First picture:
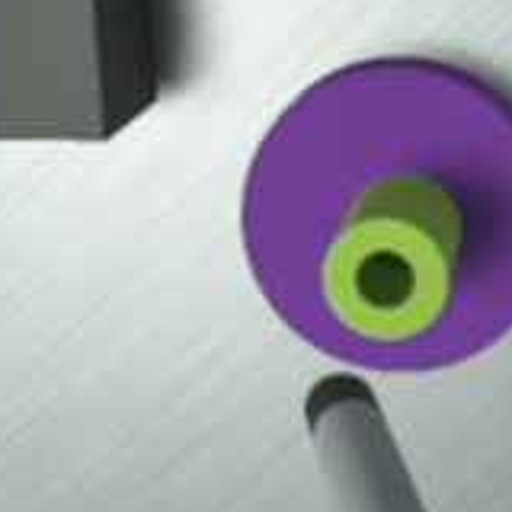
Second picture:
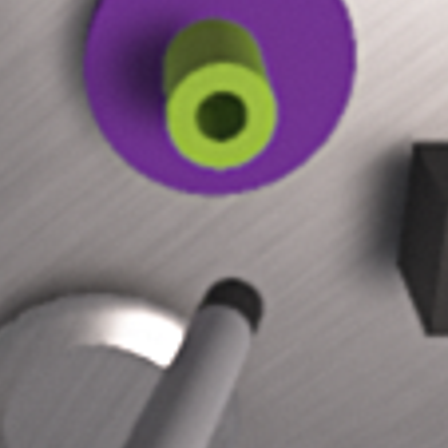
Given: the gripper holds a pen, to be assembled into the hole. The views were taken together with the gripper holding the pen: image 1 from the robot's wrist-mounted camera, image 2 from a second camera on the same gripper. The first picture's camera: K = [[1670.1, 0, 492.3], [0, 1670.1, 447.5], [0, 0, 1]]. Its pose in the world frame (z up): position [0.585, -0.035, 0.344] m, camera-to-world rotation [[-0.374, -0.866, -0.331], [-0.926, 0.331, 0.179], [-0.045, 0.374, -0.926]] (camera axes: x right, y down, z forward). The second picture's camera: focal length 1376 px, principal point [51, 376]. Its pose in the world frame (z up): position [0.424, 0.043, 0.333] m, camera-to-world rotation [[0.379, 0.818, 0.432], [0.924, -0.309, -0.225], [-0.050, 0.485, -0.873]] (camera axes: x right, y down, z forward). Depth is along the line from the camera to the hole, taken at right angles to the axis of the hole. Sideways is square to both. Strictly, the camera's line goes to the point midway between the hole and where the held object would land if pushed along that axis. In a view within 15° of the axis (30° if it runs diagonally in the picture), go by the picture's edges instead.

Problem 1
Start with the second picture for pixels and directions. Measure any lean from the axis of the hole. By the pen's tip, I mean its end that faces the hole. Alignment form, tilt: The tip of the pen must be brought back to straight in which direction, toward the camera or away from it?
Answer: The tip must be brought back 4° toward the camera.
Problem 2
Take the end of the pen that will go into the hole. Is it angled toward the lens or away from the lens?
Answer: Away from the lens
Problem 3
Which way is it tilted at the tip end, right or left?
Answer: right
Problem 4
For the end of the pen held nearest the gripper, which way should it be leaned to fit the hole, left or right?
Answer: right
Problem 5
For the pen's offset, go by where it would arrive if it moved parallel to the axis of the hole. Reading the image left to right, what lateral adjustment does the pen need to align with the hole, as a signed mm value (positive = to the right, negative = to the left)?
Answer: +3.2 mm
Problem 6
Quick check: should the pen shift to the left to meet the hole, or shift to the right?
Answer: It should shift to the right.
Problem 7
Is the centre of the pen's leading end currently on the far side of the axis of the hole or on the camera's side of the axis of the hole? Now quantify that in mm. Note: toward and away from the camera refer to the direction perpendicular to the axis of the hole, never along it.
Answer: far side, 4.8 mm
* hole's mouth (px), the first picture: [385, 279]
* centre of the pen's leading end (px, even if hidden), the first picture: [339, 403]
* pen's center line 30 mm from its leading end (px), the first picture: [372, 491]
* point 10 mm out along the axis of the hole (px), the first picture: [379, 295]
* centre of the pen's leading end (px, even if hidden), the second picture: [234, 303]
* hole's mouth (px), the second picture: [221, 116]
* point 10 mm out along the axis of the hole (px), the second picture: [224, 132]
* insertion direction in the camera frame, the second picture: [0.05, -0.48, 0.87]
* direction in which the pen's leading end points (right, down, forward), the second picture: [0.31, -0.45, 0.84]
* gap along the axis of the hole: 78.9 mm
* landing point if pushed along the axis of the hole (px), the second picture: [210, 140]
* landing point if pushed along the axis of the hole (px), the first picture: [396, 251]
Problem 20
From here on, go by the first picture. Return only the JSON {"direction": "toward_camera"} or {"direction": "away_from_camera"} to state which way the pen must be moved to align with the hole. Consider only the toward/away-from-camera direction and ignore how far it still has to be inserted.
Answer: {"direction": "away_from_camera"}
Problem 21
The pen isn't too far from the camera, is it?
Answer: No, it isn't.
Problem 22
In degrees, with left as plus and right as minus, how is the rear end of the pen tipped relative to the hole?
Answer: -14°
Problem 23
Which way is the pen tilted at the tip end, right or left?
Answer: Left
